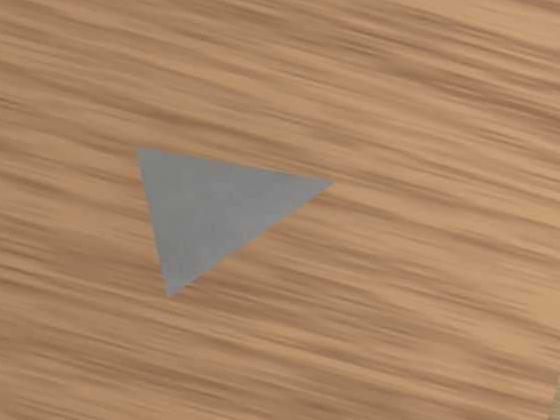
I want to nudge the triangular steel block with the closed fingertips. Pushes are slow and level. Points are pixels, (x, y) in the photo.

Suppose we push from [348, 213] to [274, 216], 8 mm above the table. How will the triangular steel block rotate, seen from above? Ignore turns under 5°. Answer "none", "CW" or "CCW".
CCW
